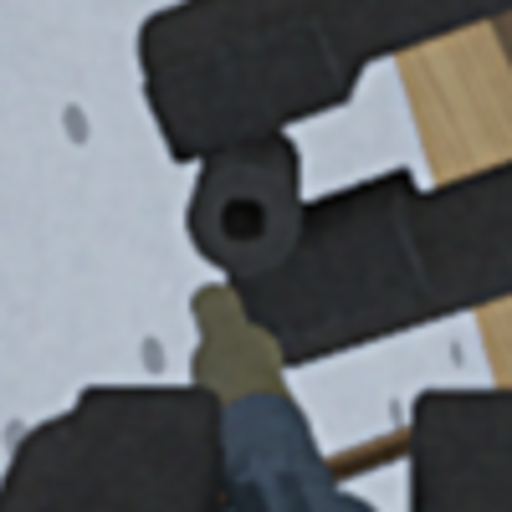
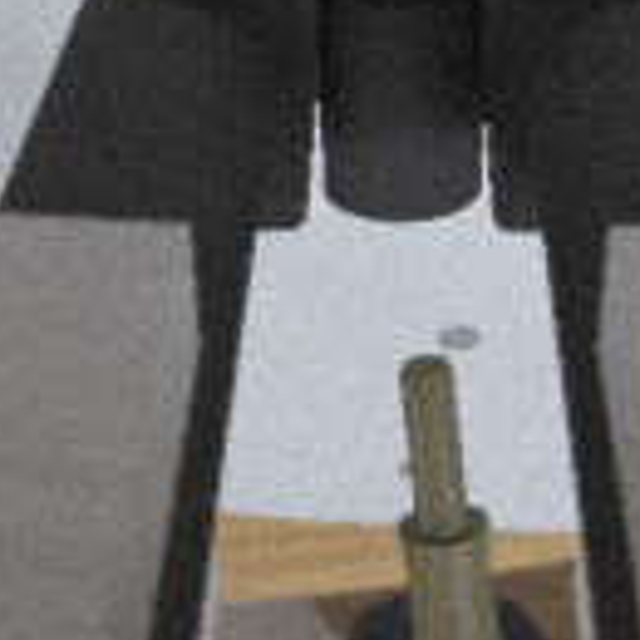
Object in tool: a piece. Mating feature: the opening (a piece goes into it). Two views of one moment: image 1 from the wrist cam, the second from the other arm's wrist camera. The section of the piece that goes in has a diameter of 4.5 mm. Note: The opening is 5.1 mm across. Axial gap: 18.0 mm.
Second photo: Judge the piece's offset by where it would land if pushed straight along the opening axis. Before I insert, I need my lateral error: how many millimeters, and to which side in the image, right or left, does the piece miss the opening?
1.7 mm, right
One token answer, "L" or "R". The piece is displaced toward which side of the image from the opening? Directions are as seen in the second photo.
R
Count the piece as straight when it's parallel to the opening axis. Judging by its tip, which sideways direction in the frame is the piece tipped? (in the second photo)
Left
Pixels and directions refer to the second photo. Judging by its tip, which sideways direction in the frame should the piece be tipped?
Right
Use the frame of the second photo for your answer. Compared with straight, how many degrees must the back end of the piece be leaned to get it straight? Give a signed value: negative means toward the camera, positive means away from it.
+9°
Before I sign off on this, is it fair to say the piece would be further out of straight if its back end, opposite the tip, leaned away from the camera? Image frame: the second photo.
No
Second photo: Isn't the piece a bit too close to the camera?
No
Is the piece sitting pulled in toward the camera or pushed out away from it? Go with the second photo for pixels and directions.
Pushed out away from the camera, 2.8 mm.
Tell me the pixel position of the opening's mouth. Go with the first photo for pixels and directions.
[242, 220]
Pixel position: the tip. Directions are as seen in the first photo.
[212, 301]
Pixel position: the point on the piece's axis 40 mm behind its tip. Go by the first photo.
[282, 498]
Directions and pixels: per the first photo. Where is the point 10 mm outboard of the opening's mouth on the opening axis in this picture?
[237, 249]
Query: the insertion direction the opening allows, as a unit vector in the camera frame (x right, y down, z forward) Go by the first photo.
[0.01, -0.27, 0.96]
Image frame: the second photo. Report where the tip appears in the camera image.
[425, 362]
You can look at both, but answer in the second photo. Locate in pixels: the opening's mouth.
[402, 186]
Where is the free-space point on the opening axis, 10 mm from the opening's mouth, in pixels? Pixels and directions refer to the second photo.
[403, 299]
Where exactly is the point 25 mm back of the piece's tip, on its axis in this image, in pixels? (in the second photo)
[453, 611]
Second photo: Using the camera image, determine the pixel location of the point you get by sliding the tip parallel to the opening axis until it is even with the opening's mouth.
[424, 170]
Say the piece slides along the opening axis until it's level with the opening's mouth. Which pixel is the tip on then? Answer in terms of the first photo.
[223, 245]
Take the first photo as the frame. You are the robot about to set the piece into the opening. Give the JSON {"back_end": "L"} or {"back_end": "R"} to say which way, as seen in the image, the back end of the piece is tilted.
{"back_end": "R"}
